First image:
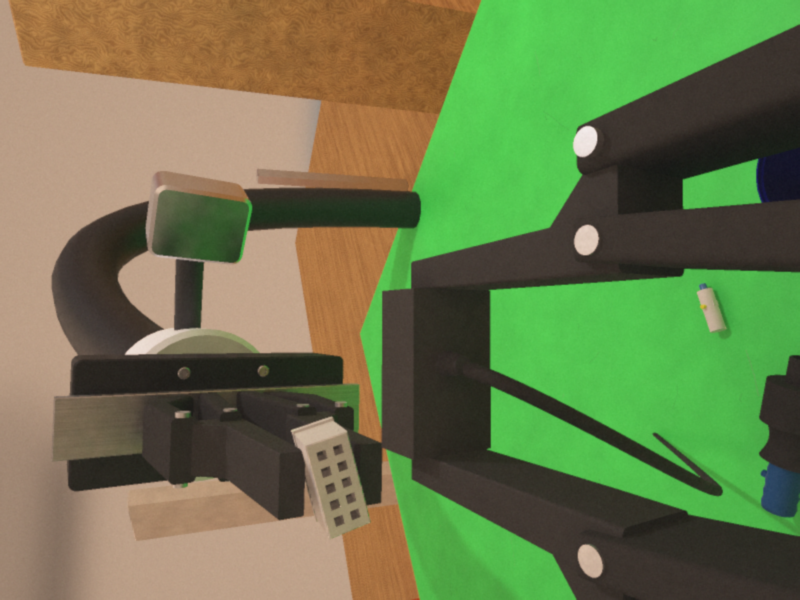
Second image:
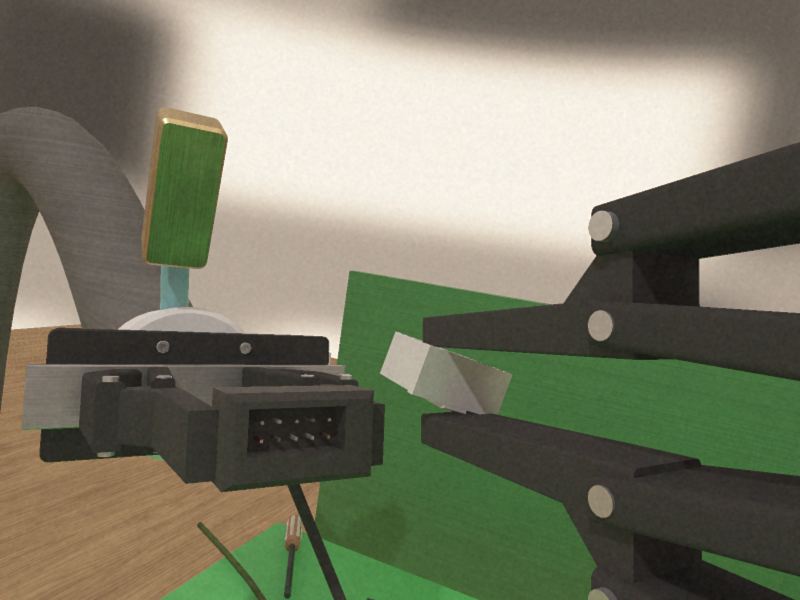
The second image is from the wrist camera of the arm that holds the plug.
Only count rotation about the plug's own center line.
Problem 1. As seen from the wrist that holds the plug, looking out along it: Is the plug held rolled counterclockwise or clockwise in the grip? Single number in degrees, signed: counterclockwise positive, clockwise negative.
-16
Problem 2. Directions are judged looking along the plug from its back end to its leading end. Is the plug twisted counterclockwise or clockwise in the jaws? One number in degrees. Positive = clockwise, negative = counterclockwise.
16
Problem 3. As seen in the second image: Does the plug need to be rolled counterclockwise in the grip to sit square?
yes
